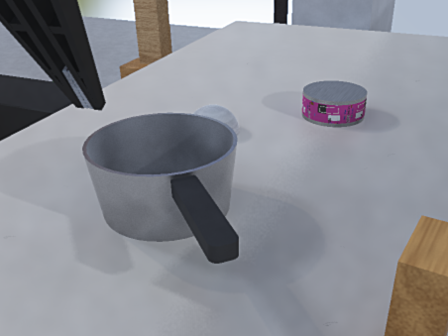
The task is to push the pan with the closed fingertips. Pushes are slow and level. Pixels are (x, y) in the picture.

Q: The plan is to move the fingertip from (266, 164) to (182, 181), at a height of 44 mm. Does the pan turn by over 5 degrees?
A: Yes.
